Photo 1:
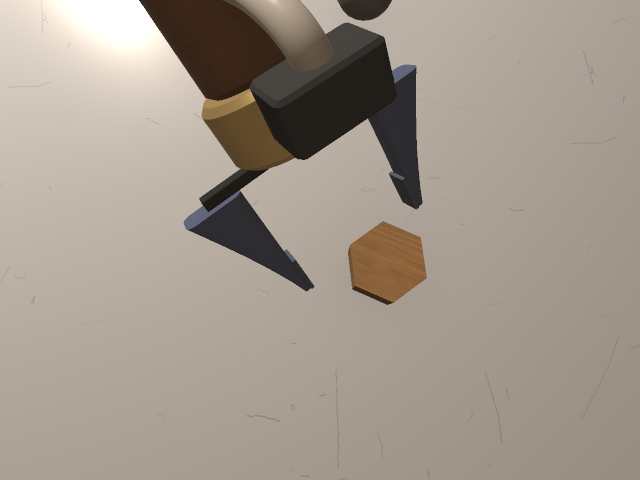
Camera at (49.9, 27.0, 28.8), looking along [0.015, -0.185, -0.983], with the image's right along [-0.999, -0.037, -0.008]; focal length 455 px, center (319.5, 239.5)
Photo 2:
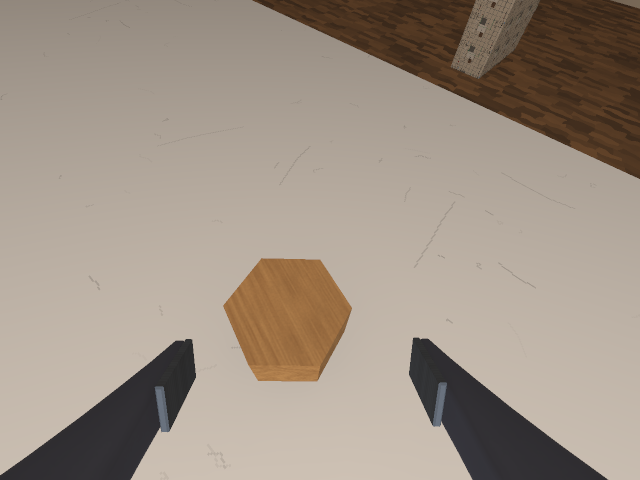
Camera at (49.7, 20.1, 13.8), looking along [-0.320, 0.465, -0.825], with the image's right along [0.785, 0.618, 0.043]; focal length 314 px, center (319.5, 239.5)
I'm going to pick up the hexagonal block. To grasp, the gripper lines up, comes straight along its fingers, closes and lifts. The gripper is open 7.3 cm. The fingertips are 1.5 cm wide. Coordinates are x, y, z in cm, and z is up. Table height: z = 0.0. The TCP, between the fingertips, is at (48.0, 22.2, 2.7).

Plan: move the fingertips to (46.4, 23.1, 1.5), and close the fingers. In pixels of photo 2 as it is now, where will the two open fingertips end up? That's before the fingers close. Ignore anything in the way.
(197, 321) and (379, 321)

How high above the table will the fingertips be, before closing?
1.5 cm

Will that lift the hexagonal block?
Yes.

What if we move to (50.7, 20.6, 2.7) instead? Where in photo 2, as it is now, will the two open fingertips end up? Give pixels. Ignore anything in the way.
(211, 466) and (464, 460)
